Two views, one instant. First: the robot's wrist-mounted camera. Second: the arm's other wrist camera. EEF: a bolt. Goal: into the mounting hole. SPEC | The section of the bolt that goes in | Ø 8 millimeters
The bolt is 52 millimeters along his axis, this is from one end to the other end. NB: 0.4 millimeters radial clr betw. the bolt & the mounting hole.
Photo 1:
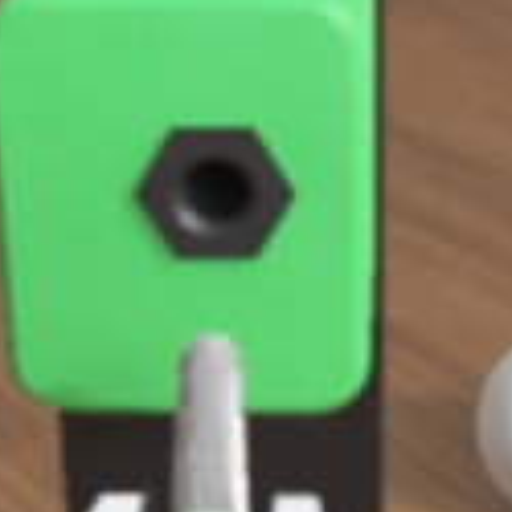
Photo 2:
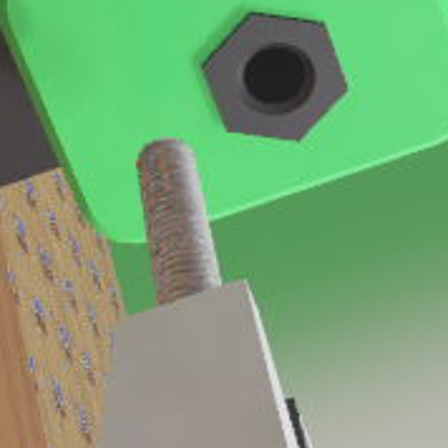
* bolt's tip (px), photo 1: (210, 361)
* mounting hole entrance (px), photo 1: (214, 196)
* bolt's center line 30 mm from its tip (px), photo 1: (209, 489)
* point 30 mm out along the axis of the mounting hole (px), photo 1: (188, 299)
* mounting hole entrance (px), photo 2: (275, 79)
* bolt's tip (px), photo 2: (165, 160)
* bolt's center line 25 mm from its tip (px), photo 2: (185, 272)
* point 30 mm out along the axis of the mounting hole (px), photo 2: (306, 180)
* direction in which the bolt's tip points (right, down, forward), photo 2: [-0.04, -0.42, 0.91]
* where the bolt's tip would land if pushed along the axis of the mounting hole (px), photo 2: (159, 120)
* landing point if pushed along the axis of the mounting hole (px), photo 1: (220, 316)
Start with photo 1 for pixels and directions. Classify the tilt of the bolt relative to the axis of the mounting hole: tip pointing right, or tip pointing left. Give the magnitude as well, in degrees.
left, 5 degrees
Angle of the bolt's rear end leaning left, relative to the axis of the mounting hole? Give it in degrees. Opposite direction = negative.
-5
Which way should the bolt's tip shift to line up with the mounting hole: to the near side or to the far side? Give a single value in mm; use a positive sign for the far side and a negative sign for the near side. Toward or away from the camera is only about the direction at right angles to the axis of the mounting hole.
-16.5
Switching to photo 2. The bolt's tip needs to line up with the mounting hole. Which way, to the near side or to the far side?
near side
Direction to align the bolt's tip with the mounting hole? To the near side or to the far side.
near side
